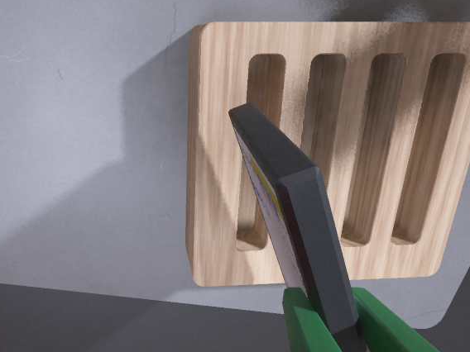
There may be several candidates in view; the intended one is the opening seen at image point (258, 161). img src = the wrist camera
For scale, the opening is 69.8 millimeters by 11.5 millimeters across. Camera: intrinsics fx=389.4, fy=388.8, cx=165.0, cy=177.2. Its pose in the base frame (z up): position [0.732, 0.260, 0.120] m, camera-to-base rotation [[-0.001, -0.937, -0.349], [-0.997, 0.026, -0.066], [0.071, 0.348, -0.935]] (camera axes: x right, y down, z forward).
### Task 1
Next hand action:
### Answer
Tilt the held drive's tail end 4 degrees right, pivoting on its leading end. Turn it 21 degrees clockwise, as seen from its tail end. Shift the held drive 9.0 mm up in the image. Then slide it straight in.

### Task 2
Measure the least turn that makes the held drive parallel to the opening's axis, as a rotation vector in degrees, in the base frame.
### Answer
[4, 2, 0]

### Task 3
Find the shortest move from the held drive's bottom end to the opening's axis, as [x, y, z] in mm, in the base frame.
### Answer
[9.0, 0.8, 0.0]

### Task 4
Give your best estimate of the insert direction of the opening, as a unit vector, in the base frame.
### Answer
[0.00, 0.00, -1.00]

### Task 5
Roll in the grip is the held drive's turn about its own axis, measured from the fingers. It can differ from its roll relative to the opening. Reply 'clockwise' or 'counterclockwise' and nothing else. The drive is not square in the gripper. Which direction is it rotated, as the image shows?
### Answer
counterclockwise

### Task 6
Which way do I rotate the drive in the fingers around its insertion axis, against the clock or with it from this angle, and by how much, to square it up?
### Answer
With the clock, 21°

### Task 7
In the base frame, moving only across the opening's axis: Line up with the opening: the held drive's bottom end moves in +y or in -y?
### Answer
+y
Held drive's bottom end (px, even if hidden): [269, 200]
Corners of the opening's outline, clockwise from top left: [249, 54], [286, 54], [266, 250], [235, 251]
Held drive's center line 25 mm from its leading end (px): [293, 241]
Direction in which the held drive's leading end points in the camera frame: [0.00, -0.38, 0.93]
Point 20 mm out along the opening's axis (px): [278, 183]
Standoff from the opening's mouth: 11.8 mm
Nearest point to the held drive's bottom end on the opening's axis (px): [269, 173]
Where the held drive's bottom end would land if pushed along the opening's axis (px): [258, 186]
